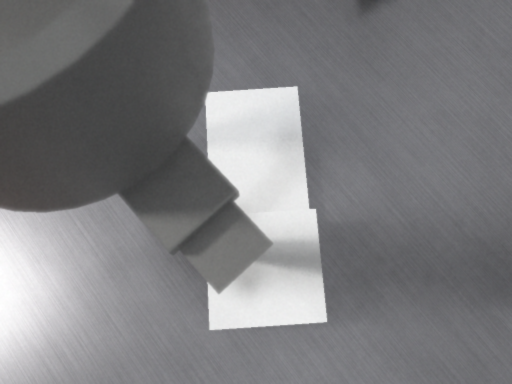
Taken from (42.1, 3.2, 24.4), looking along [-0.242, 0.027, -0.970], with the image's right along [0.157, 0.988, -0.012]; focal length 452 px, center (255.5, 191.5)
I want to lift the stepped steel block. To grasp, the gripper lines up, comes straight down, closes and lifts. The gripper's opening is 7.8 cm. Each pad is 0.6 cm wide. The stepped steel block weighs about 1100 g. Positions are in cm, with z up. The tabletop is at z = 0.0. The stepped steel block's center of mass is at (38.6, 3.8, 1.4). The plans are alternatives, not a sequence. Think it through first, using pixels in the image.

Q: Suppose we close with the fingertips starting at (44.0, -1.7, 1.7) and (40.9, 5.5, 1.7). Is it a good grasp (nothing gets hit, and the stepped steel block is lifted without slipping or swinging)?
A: Open fingertips: (166, 363) and (302, 271)
Their height above the table: 1.7 cm
Way in: a finger hits the stepped steel block at (303, 264).
Answer: No.

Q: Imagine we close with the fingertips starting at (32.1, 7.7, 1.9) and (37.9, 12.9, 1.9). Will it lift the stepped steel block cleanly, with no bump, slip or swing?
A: Open fingertips: (314, 102) and (436, 189)
Their height above the table: 1.9 cm
Way in: clear.
Between the pads: nothing. They close 4.8 cm to the side of it.
Answer: No.
